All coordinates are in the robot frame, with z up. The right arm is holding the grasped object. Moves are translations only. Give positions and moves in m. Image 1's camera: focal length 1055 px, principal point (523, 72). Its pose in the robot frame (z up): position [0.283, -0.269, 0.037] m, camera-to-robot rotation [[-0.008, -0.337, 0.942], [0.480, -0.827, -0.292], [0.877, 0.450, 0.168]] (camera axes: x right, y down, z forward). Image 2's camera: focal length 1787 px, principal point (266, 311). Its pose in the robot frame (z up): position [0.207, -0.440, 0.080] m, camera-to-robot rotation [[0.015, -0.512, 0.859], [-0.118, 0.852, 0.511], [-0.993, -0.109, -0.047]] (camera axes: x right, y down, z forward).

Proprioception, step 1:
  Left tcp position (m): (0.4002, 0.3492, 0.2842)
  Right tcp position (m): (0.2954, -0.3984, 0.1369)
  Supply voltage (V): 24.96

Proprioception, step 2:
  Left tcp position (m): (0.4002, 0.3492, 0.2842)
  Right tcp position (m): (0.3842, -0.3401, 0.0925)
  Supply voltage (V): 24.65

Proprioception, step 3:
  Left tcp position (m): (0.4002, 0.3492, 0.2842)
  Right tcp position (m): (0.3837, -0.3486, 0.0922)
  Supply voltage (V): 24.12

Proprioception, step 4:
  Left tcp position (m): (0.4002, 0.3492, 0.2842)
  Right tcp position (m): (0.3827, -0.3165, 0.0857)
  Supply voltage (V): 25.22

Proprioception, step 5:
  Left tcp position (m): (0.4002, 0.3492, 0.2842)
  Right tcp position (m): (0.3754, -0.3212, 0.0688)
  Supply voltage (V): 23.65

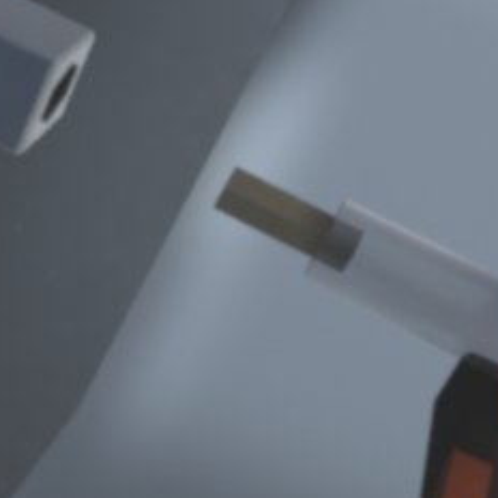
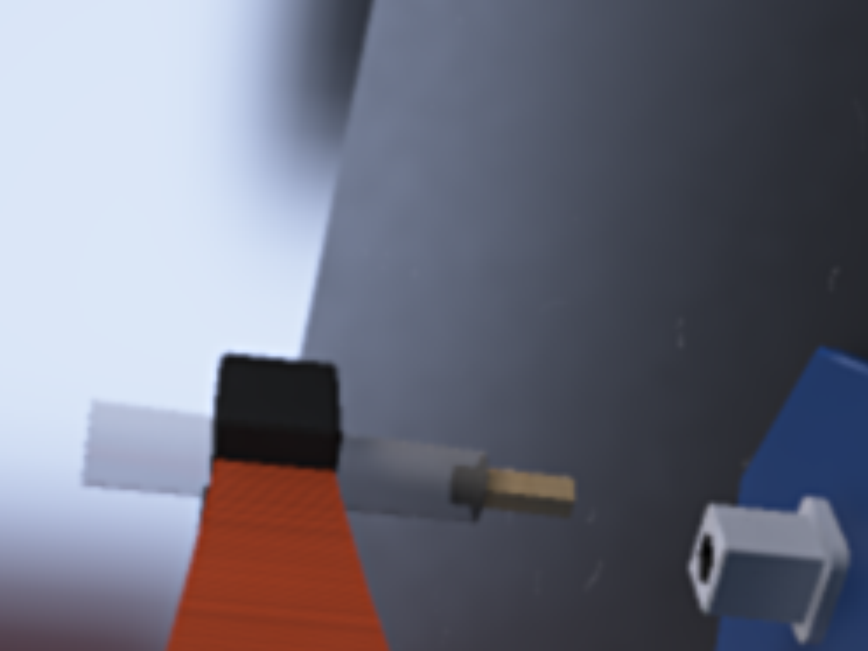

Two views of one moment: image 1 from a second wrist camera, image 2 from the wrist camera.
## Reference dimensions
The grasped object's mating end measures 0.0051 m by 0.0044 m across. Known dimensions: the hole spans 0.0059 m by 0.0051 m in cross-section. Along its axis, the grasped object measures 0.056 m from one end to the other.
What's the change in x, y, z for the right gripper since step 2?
(-0.0088, 0.0189, -0.0237)
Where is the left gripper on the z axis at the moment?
0.2842 m
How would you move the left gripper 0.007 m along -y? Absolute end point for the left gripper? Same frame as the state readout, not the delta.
(0.4002, 0.3422, 0.2842)
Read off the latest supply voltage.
23.65 V
